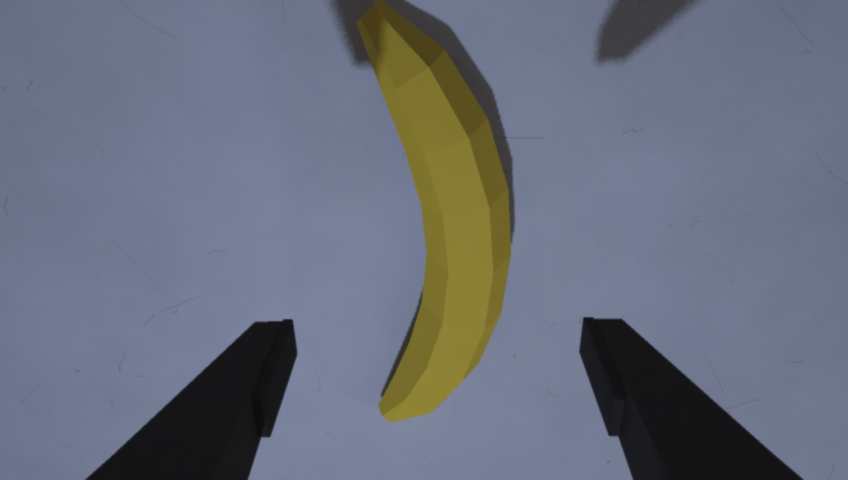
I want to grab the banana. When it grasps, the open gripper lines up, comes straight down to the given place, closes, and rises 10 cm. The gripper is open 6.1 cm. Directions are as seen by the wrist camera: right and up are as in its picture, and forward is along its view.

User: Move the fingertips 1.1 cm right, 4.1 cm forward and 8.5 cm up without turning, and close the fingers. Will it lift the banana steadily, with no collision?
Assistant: No

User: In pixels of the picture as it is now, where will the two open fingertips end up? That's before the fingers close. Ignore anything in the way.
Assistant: (365, 13) and (582, 9)

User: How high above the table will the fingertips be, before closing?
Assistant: 1.3 cm

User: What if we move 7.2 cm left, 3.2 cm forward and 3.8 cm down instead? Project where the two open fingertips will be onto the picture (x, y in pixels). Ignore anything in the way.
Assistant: (51, 458) and (277, 458)

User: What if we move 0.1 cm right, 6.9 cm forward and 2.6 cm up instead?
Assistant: (342, 223) and (528, 221)

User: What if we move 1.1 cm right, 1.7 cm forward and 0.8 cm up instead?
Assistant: (356, 290) and (608, 288)

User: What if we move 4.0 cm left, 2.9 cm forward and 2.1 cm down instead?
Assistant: (166, 396) and (397, 395)

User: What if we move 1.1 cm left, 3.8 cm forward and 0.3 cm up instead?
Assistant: (286, 301) and (505, 300)

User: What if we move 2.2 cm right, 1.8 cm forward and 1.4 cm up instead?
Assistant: (401, 266) and (652, 264)

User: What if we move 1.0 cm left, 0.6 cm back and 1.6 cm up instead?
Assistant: (240, 261) and (539, 258)

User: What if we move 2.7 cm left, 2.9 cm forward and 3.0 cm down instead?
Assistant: (215, 432) and (447, 431)
